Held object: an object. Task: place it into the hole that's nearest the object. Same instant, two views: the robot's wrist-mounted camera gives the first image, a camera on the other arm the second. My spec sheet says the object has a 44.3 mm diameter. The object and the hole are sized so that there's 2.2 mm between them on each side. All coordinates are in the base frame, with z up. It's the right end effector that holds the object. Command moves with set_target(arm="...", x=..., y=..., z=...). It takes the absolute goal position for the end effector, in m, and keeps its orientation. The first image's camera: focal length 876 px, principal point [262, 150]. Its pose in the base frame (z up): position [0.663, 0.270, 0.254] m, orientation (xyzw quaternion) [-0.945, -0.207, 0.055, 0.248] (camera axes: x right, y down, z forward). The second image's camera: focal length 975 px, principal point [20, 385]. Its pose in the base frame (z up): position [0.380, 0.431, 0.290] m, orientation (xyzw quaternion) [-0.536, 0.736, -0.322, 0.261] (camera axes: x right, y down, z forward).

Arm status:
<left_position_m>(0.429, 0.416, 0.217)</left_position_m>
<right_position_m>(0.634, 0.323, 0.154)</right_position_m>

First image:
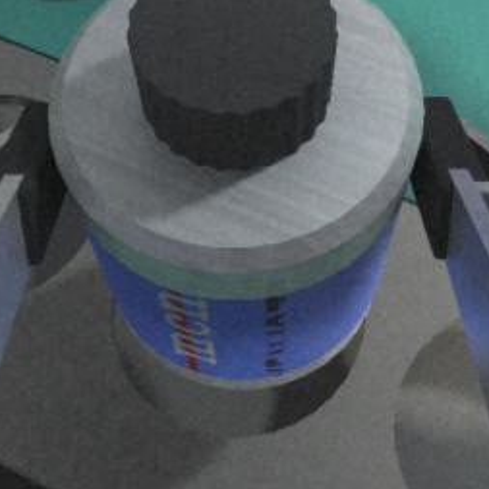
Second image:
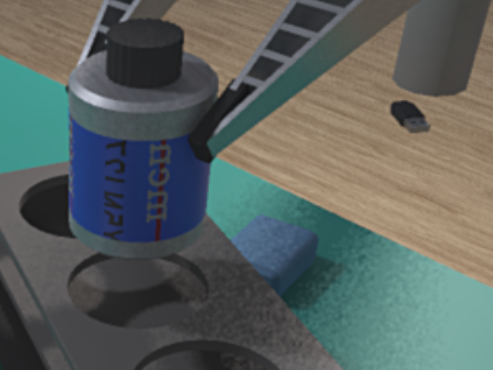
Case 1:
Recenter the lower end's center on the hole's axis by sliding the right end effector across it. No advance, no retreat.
set_target(arm="right", x=0.632, y=0.322, z=0.154)
